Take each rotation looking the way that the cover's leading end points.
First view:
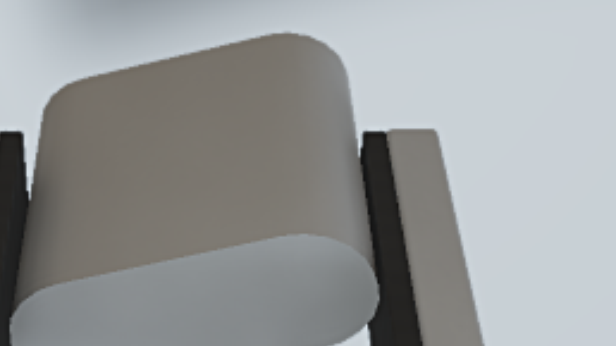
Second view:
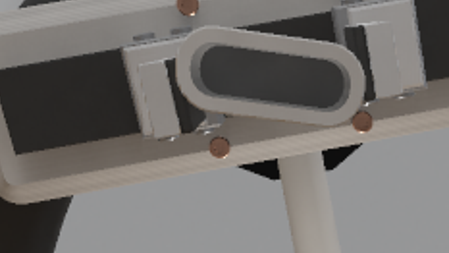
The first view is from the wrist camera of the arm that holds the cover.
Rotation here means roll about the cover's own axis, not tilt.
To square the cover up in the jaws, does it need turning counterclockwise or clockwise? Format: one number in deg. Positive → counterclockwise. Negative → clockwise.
-17
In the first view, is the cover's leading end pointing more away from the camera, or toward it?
away
